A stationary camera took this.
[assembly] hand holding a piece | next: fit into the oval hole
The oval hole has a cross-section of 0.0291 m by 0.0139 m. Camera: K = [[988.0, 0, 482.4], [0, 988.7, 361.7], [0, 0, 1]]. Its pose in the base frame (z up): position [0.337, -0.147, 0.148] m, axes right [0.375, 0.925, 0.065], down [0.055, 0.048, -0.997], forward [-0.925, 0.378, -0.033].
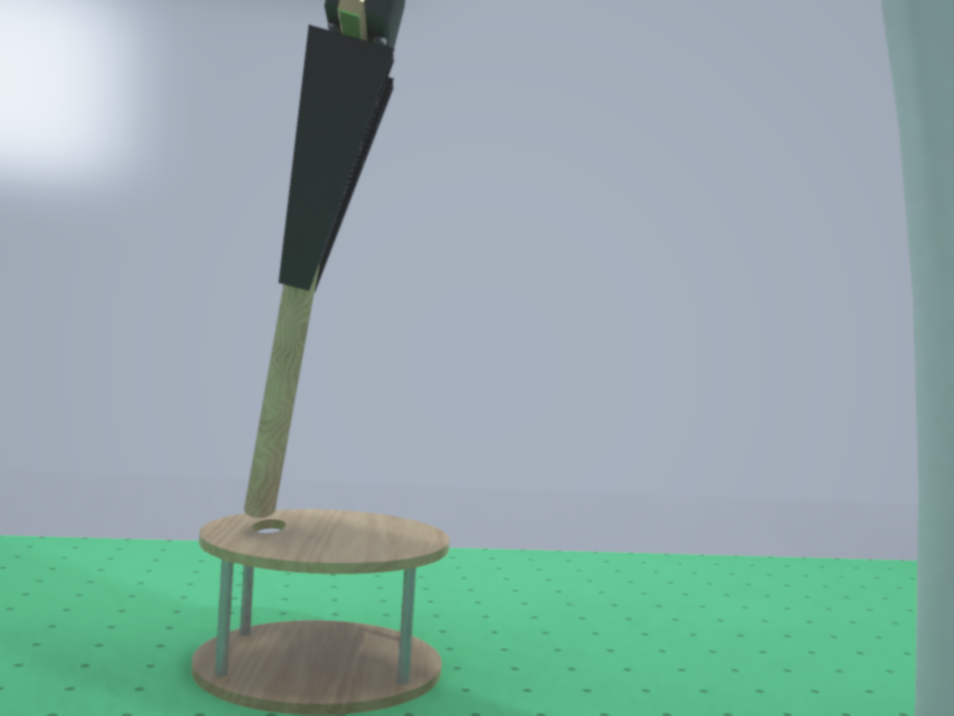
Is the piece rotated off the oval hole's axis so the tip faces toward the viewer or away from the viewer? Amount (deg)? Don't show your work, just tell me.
away, 6 degrees
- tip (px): (259, 508)
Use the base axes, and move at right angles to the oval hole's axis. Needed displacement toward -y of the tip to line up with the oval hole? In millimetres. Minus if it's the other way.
-6
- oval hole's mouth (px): (269, 525)
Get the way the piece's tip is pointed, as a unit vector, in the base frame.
[-0.11, -0.09, -0.99]
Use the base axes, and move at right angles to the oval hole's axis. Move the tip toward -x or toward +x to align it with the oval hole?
-x
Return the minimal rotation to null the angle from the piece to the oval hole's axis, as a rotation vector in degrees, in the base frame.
[5, -7, 0]
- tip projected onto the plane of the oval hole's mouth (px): (258, 531)
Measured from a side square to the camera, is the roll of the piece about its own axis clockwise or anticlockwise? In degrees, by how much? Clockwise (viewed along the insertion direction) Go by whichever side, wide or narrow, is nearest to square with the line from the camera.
clockwise, 5 degrees
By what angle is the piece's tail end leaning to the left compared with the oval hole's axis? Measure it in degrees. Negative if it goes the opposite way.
-6
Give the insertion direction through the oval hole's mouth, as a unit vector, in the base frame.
[0.00, 0.00, -1.00]
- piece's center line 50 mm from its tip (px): (280, 392)
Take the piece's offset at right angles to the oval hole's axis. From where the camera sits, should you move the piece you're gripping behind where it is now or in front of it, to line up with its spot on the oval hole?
Behind
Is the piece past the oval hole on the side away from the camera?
No
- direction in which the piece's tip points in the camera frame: [-0.19, 0.98, 0.10]
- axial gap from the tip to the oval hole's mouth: 10 mm
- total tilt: 9 degrees
